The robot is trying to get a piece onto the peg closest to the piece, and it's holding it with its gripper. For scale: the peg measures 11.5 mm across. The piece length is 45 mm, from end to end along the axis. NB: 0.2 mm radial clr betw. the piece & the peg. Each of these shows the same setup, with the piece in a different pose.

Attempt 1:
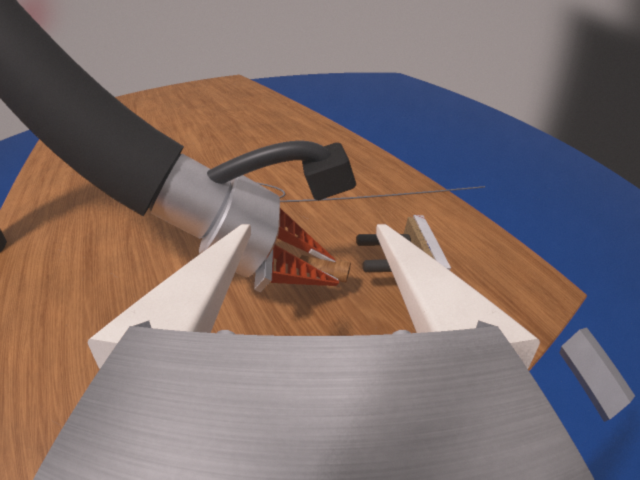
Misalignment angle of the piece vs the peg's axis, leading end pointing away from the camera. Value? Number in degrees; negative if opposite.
-15
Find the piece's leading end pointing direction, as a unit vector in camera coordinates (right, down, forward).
[0.96, 0.22, -0.20]

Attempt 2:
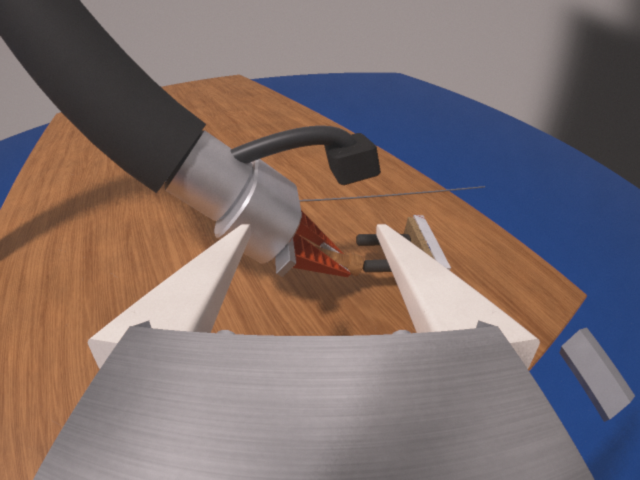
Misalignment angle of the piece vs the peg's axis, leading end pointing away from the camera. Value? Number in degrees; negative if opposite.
+8
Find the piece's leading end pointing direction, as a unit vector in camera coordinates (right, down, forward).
[0.94, 0.30, 0.18]

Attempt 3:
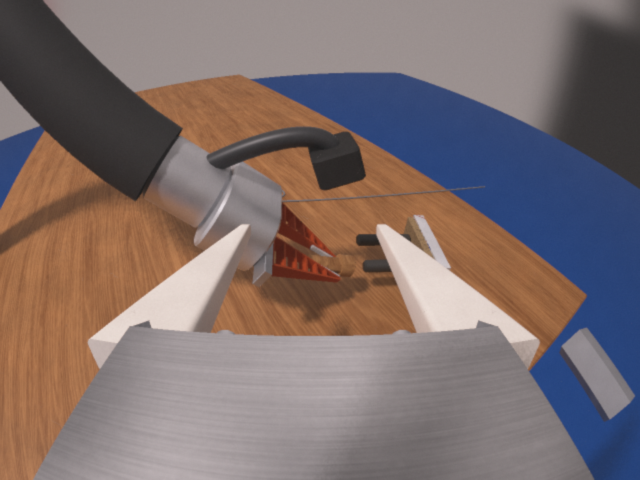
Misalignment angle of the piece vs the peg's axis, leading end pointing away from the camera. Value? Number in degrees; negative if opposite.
+19
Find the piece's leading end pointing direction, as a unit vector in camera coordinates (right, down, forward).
[0.92, 0.14, 0.38]
